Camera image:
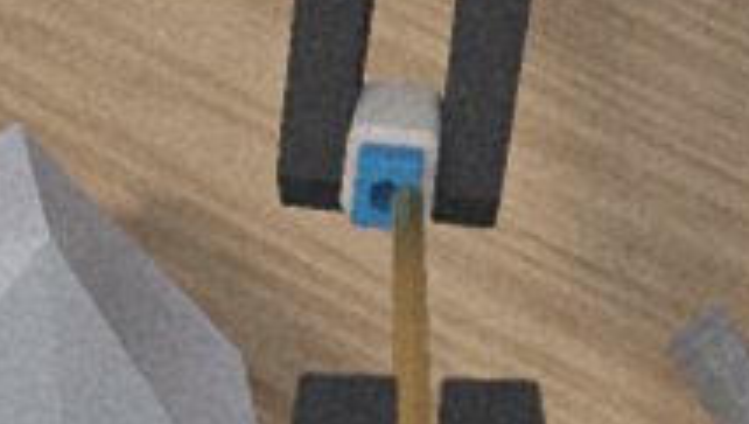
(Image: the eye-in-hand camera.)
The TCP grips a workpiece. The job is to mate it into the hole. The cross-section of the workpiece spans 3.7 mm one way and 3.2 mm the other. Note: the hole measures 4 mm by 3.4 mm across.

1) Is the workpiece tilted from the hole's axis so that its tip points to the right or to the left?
left
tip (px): (407, 197)
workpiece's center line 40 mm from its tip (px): (411, 379)
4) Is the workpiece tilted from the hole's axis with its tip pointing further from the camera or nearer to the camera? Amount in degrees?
nearer, 1°
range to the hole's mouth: 20.9 cm
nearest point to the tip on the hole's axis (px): (384, 197)
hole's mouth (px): (385, 196)
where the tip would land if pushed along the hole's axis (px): (407, 196)
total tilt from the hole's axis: 4°
